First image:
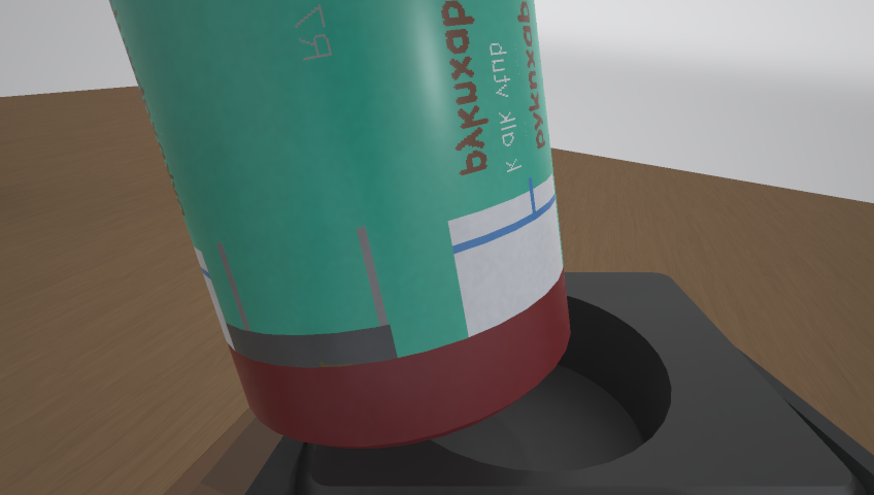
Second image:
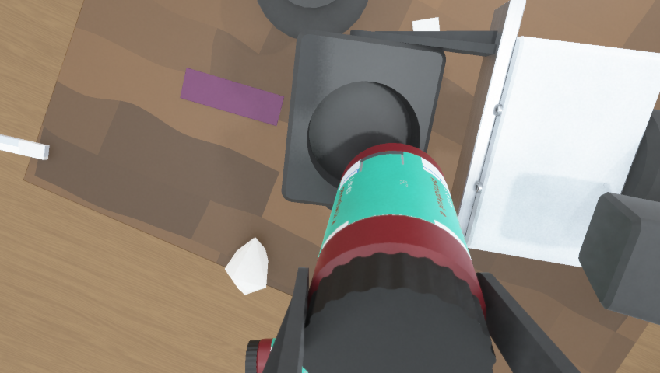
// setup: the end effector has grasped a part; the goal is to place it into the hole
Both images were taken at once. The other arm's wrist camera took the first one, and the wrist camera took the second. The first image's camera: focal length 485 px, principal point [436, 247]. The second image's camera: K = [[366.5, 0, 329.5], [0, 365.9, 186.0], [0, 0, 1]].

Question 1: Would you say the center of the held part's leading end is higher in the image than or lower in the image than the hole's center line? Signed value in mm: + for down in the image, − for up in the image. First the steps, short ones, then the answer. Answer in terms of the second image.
Leading end at [391, 191], hole at [363, 140]
Gap along the axis ≈ 12.0 mm
Pushed straight in, it lands at [387, 183]
Its miss has a component of 43.4 px down in the image
Scale that way ≈ 2.11 px/mm
Offset = 43.4 / 2.11 = 20.6 mm
Answer: +20.6

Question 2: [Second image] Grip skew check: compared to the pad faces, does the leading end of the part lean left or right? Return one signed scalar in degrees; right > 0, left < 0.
+8

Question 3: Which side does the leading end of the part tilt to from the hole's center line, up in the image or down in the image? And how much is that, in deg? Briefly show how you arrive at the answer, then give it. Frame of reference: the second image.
Leading end at [391, 191]
50 mm back along its center line: [392, 260]
If it were straight, that would be at [418, 238]
The difference has a component of 23.4 px down in the image
At about 2.91 px/mm, that's 23.4 / 2.91 = 8.0 mm
Its rear end leans asin(8.0 / 50) = 9° that way, so its leading end points up in the image
Answer: up, 9 deg

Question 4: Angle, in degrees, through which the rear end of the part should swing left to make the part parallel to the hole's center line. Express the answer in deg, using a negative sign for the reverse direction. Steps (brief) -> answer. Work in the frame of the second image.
Leading end at [391, 191]
50 mm back along its center line: [392, 260]
If it were straight, that would be at [418, 238]
The difference has a component of 23.9 px left
At about 3.2 px/mm, that's 23.9 / 3.2 = 7.5 mm
Its rear end leans asin(7.5 / 50) = 9° that way, so its leading end points right
Answer: -9
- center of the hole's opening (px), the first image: [518, 354]
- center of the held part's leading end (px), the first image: [411, 348]
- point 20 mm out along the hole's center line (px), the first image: [526, 256]
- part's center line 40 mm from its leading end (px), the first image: [347, 61]
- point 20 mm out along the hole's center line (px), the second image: [368, 148]
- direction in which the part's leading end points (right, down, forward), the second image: [0.15, -0.43, 0.89]
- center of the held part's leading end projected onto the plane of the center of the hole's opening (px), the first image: [412, 411]

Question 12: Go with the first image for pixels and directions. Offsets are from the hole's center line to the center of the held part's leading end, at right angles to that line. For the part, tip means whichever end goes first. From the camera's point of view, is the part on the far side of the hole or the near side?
The near side

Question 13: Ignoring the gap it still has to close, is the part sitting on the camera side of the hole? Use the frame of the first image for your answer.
Yes
